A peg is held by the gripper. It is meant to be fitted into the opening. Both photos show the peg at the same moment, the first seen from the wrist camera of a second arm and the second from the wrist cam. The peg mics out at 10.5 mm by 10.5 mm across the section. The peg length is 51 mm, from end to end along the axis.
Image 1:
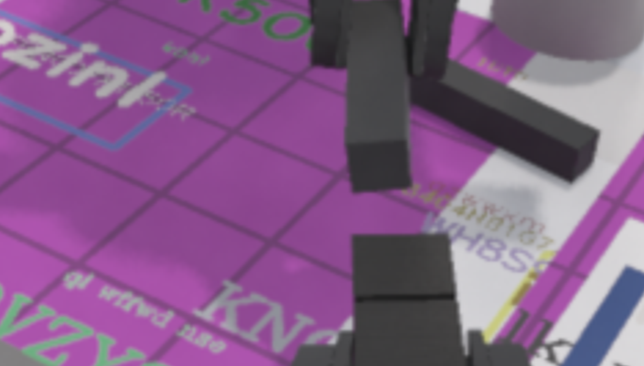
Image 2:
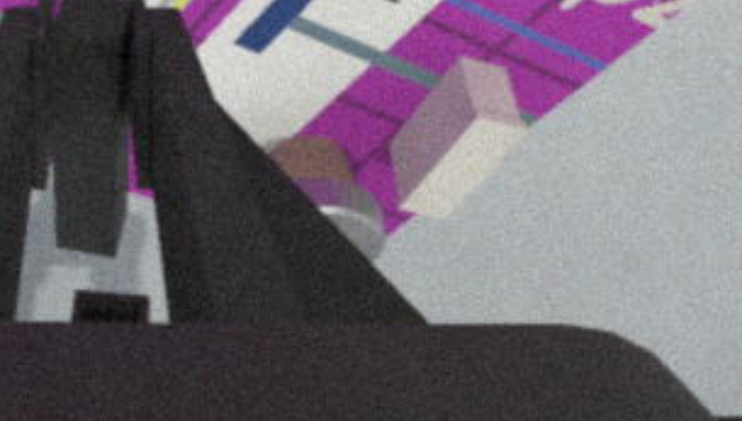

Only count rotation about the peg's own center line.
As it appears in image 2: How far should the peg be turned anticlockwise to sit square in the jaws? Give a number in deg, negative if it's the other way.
13
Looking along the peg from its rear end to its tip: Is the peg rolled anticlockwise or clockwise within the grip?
clockwise
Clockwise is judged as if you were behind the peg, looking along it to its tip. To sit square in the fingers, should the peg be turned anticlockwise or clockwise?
anticlockwise
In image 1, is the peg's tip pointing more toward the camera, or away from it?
toward
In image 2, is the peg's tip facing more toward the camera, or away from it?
away
